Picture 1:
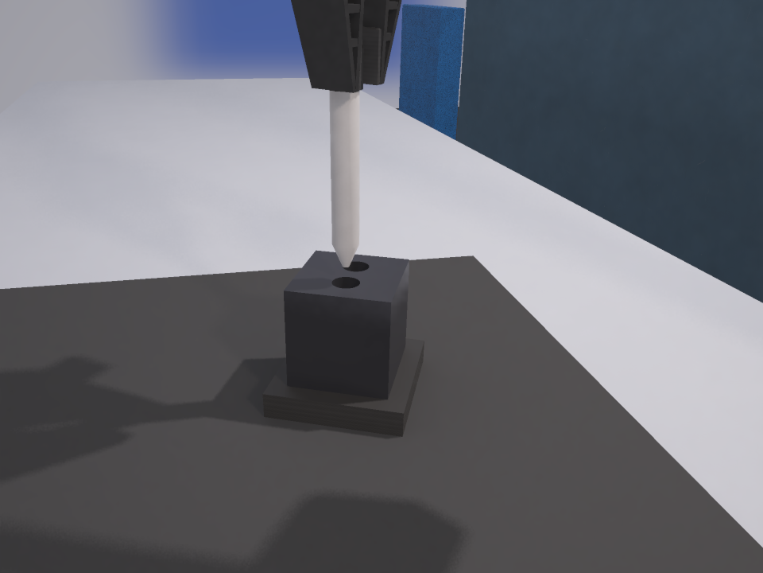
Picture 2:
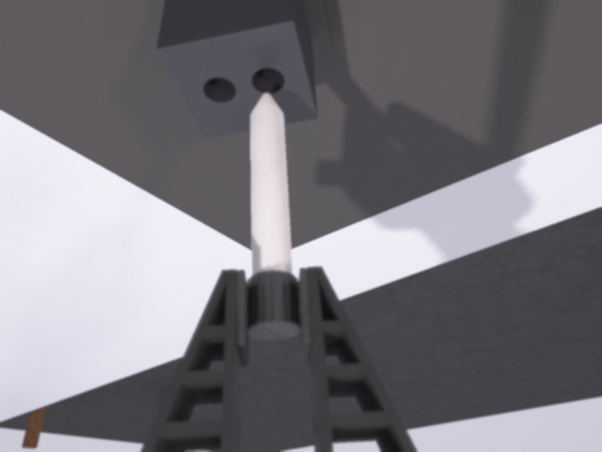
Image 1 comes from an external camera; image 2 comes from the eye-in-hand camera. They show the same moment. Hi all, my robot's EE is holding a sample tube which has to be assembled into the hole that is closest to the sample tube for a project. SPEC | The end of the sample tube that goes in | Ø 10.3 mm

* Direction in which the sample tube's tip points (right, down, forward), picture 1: [-0.01, 0.91, 0.42]
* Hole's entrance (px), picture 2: (268, 81)
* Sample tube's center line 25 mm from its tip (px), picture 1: (345, 203)
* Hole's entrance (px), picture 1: (346, 282)
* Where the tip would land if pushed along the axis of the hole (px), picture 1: (345, 281)
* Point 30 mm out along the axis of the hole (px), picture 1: (346, 207)
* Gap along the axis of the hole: 7 mm
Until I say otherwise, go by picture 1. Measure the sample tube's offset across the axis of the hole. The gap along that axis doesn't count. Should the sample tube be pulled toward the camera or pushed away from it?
pulled
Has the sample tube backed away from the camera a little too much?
Yes
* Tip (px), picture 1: (345, 266)
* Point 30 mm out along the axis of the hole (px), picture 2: (268, 151)
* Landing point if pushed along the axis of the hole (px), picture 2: (266, 82)
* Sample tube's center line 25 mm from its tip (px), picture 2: (268, 156)
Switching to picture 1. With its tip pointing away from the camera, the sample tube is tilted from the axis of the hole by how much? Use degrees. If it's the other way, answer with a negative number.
1
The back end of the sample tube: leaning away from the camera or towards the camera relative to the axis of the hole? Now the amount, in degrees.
1° towards
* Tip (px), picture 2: (266, 96)
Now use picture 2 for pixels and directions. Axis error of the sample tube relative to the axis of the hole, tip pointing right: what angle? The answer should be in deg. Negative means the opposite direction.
-1
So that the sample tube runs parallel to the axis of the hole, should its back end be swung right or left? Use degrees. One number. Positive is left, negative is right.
1
